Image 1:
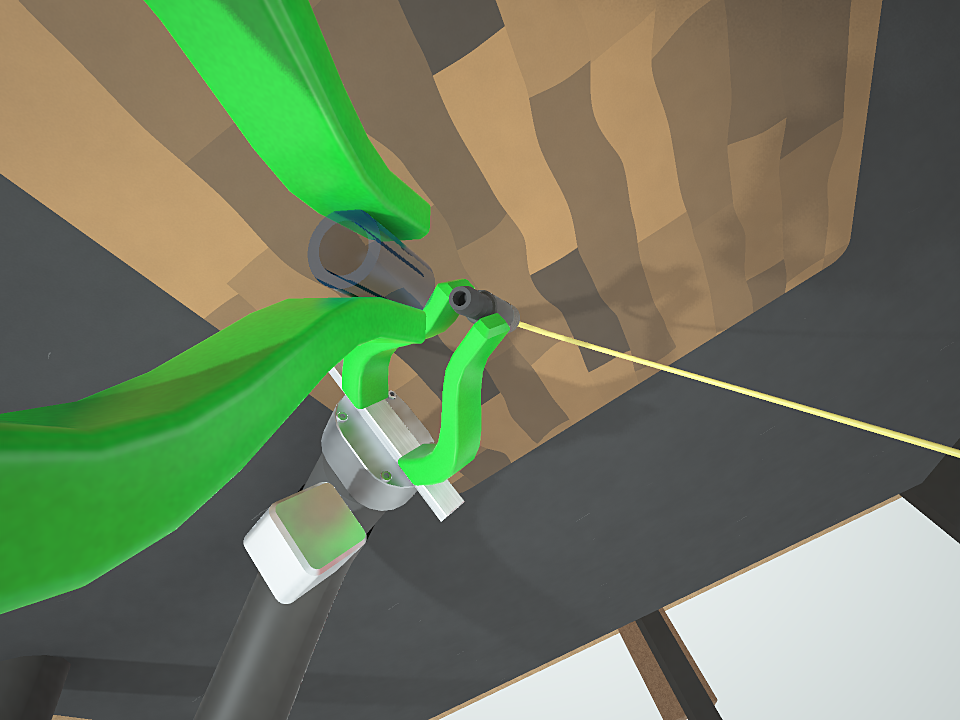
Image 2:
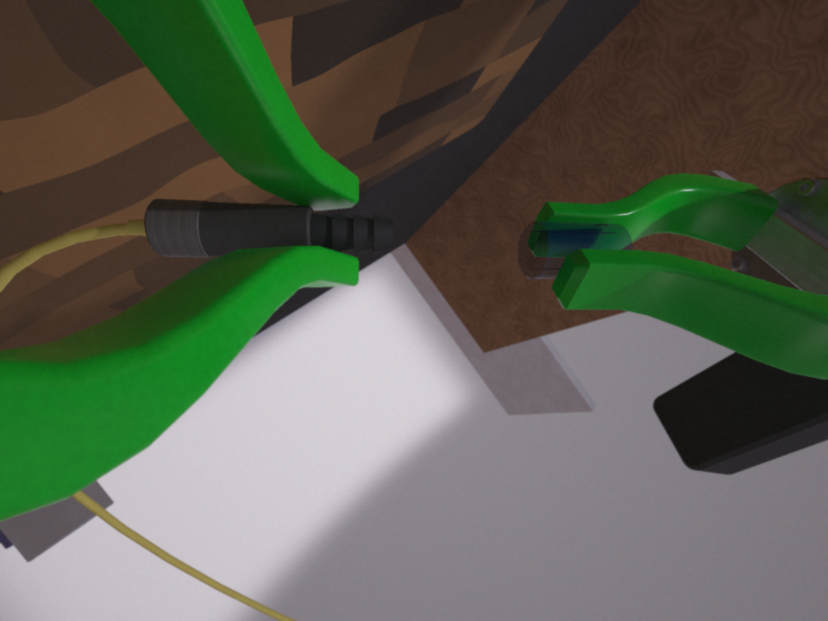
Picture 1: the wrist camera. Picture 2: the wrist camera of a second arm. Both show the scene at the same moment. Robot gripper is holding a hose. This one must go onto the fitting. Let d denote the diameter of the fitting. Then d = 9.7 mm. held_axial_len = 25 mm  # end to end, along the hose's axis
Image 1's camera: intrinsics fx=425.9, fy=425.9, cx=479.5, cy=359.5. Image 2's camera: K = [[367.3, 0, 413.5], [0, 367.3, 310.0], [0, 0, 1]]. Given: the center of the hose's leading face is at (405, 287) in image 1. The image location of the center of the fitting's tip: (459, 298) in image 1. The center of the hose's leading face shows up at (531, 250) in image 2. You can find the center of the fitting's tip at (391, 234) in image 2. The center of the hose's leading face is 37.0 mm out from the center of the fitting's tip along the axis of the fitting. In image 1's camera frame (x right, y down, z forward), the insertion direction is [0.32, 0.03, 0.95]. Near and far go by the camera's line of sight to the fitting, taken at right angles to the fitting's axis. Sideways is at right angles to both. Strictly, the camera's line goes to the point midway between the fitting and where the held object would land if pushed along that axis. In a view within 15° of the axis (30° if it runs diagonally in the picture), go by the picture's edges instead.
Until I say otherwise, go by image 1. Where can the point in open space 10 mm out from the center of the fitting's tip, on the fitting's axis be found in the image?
(447, 292)
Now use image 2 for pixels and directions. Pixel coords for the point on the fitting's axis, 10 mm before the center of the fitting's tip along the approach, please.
(430, 236)
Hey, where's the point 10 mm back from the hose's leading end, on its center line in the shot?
(564, 250)
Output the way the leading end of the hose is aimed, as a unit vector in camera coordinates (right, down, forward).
[-0.97, 0.03, -0.24]
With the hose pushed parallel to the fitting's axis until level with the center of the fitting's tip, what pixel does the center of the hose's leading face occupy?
(392, 247)
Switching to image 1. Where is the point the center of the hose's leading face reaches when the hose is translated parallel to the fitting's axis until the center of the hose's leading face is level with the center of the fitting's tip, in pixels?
(463, 309)
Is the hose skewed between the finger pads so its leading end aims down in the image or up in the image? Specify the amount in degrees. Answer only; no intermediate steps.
Down, 5°
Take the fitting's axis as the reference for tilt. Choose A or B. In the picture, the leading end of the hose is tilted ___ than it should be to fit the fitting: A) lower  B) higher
A
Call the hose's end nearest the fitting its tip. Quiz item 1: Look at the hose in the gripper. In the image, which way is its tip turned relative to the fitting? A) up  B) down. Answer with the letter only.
B
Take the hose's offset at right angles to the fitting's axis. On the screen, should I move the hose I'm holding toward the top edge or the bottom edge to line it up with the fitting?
top
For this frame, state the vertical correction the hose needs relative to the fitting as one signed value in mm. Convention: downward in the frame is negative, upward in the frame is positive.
+3 mm
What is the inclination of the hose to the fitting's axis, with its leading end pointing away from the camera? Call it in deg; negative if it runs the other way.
0
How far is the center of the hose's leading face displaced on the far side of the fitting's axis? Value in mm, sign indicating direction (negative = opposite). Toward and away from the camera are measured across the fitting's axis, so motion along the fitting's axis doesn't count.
-2
